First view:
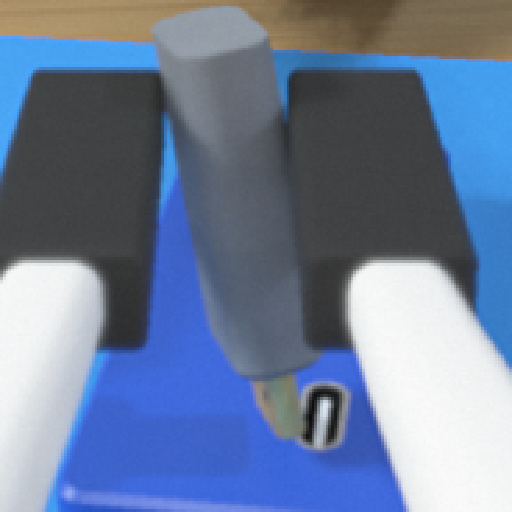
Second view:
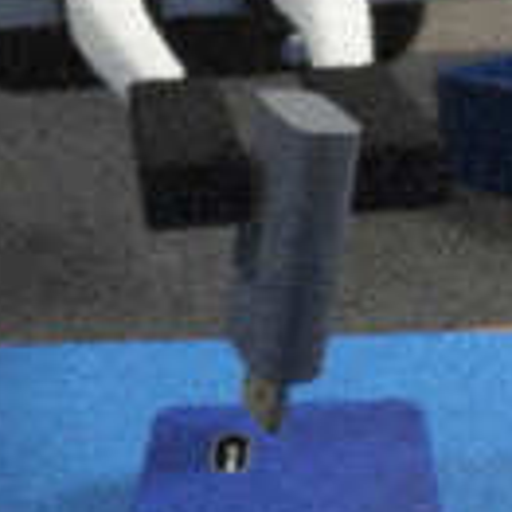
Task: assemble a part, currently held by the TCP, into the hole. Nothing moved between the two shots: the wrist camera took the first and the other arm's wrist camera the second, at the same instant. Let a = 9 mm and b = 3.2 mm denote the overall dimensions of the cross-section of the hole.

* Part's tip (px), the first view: [280, 417]
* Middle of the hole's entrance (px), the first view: [322, 415]
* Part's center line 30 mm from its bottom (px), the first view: [216, 75]
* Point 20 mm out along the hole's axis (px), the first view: [325, 207]
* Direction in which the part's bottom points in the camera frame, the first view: [0.18, 0.94, 0.30]
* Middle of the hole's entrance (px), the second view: [231, 452]
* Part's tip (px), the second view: [261, 414]
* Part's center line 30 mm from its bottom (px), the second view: [303, 145]
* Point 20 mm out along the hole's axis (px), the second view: [222, 266]
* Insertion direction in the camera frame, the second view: [0.04, 0.98, 0.22]
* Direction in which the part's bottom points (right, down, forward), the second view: [-0.14, 0.94, 0.30]
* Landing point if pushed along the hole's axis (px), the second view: [262, 435]
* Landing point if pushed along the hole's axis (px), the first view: [280, 441]
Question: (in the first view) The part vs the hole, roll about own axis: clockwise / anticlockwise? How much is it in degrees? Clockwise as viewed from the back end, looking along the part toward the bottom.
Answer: Anticlockwise, 24 degrees
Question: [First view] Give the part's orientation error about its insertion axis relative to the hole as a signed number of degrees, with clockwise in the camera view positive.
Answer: -24°
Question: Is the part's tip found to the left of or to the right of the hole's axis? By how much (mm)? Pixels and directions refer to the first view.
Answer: Left, 3 mm
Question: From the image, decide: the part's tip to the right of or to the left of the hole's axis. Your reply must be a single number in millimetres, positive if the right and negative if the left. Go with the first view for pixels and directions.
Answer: -3
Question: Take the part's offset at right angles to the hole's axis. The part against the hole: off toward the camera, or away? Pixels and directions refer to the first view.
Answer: toward the camera
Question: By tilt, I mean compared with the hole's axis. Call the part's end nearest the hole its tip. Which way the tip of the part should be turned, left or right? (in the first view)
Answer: It should be turned to the left.
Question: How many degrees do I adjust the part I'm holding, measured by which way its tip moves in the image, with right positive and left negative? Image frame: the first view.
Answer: -10°
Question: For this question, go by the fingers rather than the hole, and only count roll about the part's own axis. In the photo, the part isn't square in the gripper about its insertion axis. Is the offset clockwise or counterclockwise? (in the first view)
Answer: Counterclockwise
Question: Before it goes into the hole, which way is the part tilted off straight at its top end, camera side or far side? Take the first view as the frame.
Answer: Far side
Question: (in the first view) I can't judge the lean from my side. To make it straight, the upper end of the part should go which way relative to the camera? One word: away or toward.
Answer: toward
